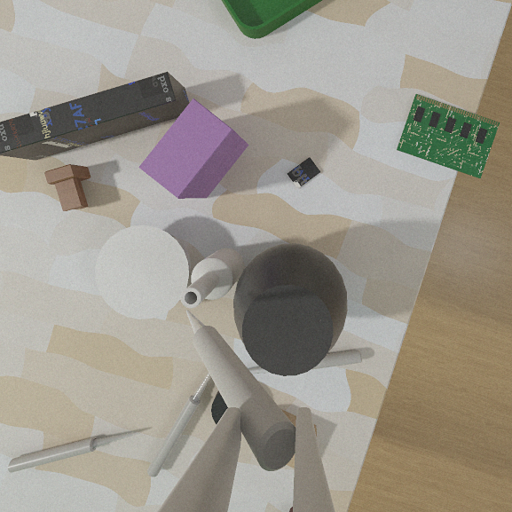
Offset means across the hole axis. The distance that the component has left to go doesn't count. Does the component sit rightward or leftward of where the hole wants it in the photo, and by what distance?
Rightward, 6.2 mm
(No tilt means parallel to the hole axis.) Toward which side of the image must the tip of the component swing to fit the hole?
Right
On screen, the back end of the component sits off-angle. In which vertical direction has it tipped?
Up
